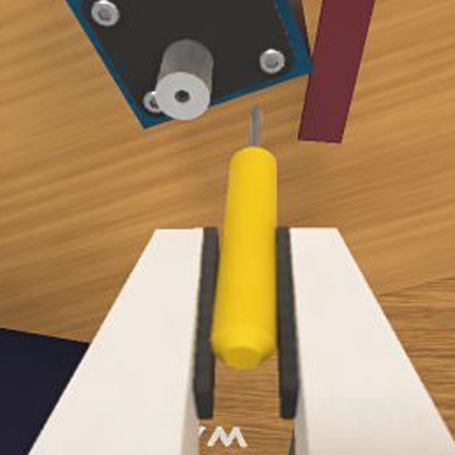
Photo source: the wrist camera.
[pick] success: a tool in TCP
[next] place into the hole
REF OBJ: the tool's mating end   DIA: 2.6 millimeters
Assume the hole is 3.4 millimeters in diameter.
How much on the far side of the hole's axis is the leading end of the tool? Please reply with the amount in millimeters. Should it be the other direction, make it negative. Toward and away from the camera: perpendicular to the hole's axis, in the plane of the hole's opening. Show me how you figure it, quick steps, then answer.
Leading end at x=257, y=105, hole at x=182, y=96
Gap along the axis ≈ 0.2 mm
Pushed straight in, it lands at x=257, y=104
Its miss has a component of 1.6 px to the far side
Scale that way ≈ 3.83 px/mm
Offset = 1.6 / 3.83 = 0.4 mm
Answer: 0.4
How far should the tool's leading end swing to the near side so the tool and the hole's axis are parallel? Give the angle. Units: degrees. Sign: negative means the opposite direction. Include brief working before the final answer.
Leading end at x=257, y=105
50 mm back along its center line: x=247, y=265
If it were straight, that would be at x=260, y=268
The difference has a component of 2.3 px to the near side
At about 4.3 px/mm, that's 2.3 / 4.3 = 0.5 mm
Its tail end leans asin(0.5 / 50) = 1° that way, so its leading end points to the far side
Answer: 1
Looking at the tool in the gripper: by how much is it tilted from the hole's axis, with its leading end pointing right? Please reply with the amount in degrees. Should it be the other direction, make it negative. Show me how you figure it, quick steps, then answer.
Leading end at x=257, y=105
50 mm back along its center line: x=247, y=265
If it were straight, that would be at x=260, y=268
The difference has a component of 13.0 px left
At about 6.19 px/mm, that's 13.0 / 6.19 = 2.1 mm
Its tail end leans asin(2.1 / 50) = 2° that way, so its leading end points right
Answer: 2
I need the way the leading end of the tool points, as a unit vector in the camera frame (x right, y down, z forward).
[0.03, -0.62, 0.79]
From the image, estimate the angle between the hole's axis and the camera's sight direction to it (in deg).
31
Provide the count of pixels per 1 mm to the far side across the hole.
3.9
